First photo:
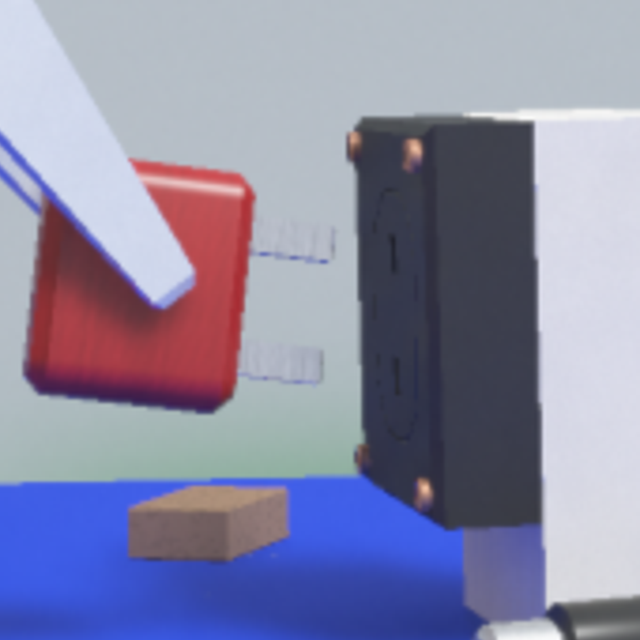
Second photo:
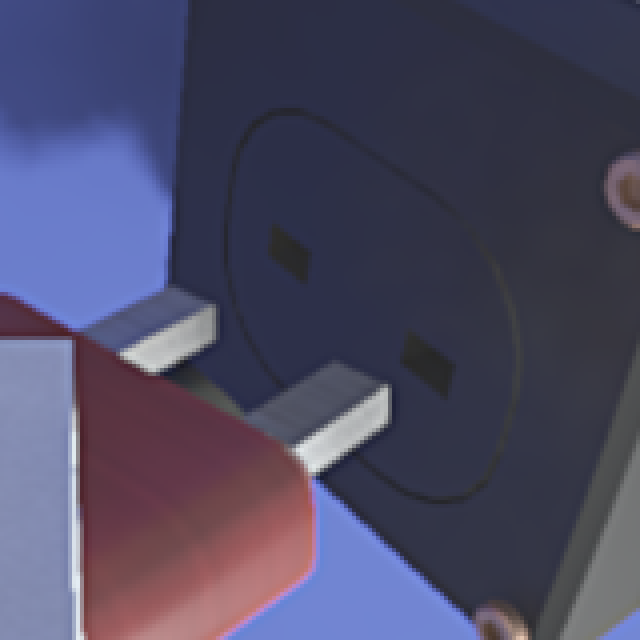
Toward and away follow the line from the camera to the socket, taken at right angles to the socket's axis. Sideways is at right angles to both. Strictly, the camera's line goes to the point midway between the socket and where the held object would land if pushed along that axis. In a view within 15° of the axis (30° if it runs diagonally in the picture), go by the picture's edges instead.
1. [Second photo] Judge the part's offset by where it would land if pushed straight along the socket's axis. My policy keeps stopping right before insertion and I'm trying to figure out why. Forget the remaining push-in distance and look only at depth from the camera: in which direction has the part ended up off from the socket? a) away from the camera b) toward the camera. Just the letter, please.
b
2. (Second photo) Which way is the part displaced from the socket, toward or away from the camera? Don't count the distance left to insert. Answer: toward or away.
toward
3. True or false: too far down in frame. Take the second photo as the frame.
True
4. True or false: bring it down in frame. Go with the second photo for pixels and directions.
False
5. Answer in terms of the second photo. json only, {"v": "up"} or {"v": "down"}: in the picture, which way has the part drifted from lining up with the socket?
{"v": "down"}
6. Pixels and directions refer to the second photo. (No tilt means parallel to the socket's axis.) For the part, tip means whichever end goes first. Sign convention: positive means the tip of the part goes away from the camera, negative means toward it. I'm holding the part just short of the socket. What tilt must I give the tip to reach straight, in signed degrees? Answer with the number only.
-7
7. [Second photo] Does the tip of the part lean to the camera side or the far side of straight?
It leans to the far side, by 7°.
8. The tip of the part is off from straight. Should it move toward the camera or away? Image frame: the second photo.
toward
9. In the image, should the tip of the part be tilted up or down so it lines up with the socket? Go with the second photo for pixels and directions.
down
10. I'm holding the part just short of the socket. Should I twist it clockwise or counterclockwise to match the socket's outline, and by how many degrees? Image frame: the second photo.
Clockwise, 10 degrees.
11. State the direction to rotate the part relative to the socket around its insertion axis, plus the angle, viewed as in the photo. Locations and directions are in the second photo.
clockwise, 10°
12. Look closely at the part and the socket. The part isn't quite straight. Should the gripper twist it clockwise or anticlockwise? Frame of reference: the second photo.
clockwise
